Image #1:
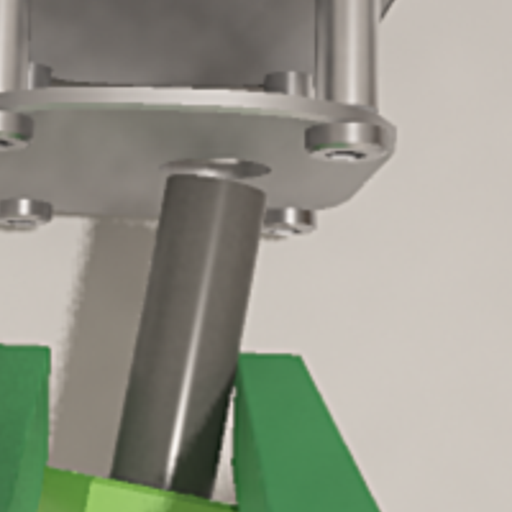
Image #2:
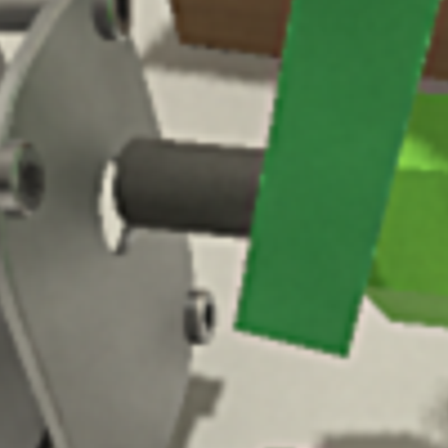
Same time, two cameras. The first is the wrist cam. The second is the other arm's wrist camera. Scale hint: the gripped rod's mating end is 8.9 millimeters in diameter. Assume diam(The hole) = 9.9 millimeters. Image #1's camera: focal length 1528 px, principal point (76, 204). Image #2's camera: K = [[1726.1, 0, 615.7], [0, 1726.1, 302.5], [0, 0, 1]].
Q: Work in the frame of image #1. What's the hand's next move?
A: Swing the gripped rod's back end 9.1° right, pivoting on its tip. Shift the gripped rod 2.9 mm away from the camera. Then push it straight in.
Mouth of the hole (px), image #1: (214, 169)
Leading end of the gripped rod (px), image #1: (217, 187)
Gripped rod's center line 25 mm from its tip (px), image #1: (163, 475)
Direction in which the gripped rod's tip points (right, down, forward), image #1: [0.20, -0.97, 0.16]
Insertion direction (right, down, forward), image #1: [0.04, -0.99, 0.16]
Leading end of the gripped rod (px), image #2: (135, 182)
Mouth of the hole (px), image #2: (120, 206)
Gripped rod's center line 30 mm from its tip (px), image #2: (428, 211)
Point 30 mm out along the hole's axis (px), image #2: (420, 206)
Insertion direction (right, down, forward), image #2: [-1.00, 0.00, 0.09]
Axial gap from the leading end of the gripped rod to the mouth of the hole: 2.2 mm
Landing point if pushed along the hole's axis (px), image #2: (113, 182)
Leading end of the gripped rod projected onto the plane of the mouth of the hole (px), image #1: (217, 162)
